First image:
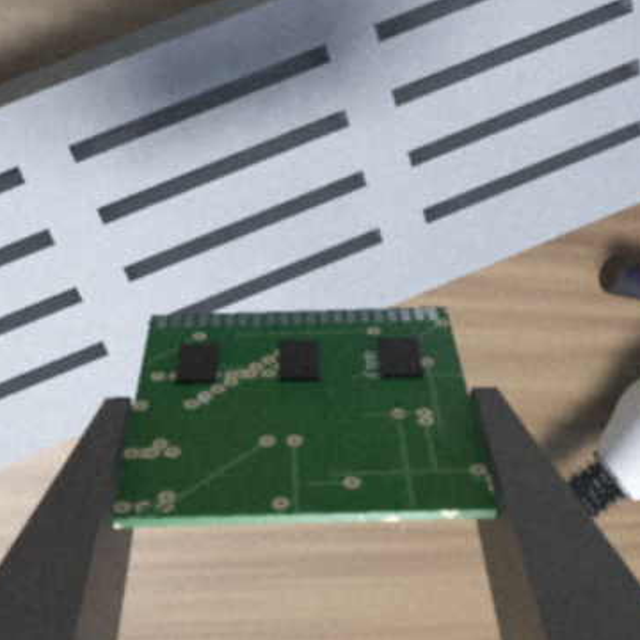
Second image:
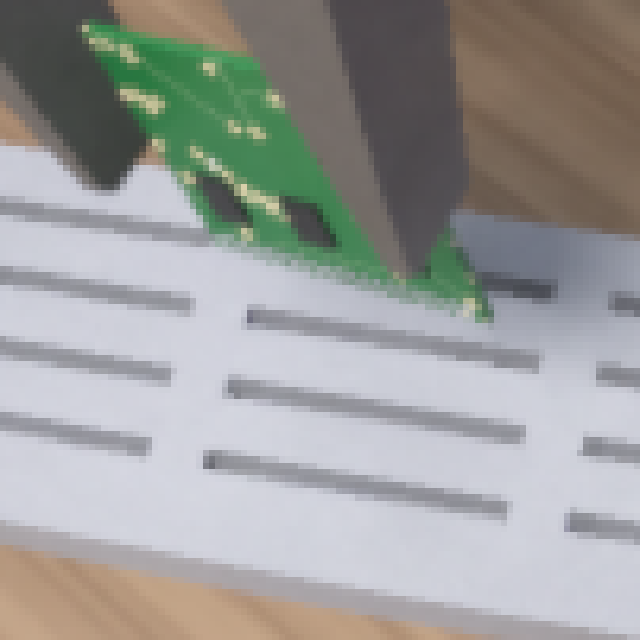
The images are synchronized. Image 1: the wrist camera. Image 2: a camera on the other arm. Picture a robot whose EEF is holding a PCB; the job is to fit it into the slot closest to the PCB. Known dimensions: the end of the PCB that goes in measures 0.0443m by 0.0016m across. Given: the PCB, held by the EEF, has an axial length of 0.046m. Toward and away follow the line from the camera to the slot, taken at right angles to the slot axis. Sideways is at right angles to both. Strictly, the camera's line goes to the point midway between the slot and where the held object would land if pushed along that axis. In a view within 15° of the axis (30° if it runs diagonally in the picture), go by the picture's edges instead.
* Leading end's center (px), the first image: [298, 314]
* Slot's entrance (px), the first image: [246, 226]
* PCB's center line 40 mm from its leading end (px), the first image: [303, 487]
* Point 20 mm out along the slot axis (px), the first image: [274, 277]
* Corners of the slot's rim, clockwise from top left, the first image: [122, 267], [362, 169], [367, 186], [129, 282]
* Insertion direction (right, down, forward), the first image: [-0.26, -0.48, 0.84]
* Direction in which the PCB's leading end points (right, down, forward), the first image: [0.00, -0.51, 0.86]
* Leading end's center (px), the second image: [351, 281]
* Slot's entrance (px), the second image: [372, 410]
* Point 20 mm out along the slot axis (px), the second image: [359, 347]
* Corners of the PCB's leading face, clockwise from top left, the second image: [227, 240], [493, 315], [487, 325], [221, 249]
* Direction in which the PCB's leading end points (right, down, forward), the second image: [0.22, 0.55, 0.81]
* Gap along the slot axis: 36 mm
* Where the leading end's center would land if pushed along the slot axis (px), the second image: [376, 399]
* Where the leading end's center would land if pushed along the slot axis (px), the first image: [244, 217]
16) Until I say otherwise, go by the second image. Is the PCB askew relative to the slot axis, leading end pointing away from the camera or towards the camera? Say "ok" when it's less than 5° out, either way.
Towards
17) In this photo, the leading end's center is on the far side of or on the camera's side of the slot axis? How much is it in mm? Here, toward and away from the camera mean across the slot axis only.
Far side, 2 mm
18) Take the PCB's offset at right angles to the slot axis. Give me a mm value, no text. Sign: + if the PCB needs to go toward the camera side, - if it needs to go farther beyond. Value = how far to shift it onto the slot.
2
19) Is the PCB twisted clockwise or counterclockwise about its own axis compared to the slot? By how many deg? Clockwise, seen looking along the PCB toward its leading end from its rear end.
Clockwise, 15°
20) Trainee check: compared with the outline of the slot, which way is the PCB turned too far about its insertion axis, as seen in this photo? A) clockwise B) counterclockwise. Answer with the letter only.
A
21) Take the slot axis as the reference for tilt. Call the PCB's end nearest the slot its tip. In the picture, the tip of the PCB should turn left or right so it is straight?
left
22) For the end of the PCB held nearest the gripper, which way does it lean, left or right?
left
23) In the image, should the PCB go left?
Yes
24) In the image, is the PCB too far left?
No
